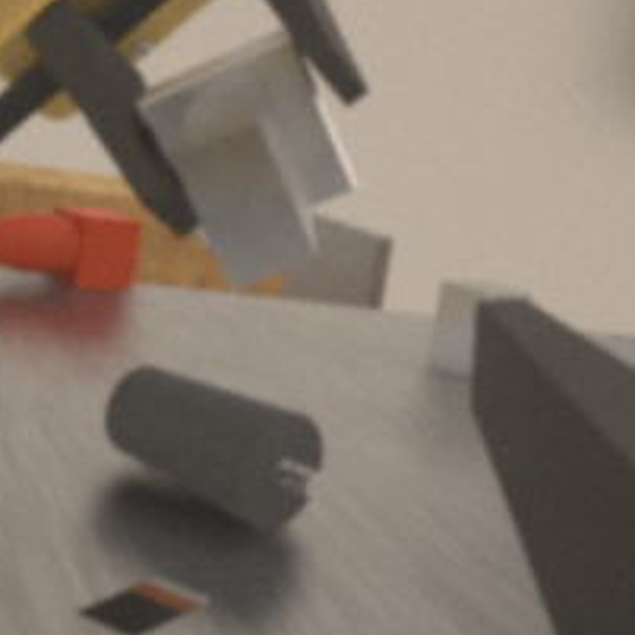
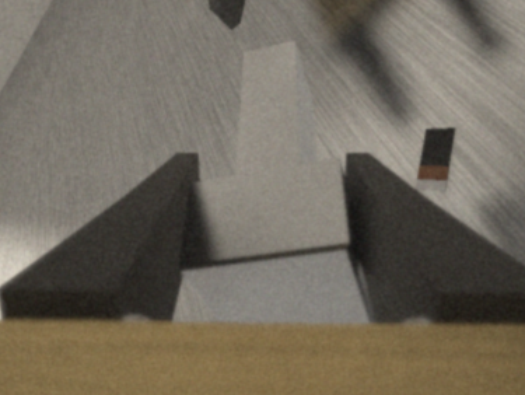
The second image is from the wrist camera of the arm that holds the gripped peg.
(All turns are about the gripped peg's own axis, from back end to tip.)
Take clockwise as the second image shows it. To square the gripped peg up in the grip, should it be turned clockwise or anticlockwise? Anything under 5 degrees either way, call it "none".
clockwise
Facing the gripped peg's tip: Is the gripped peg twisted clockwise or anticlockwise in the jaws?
clockwise
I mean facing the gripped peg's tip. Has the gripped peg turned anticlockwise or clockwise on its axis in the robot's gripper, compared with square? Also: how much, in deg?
clockwise, 15 degrees
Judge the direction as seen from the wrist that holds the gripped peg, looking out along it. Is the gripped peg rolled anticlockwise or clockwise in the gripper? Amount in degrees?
anticlockwise, 15 degrees
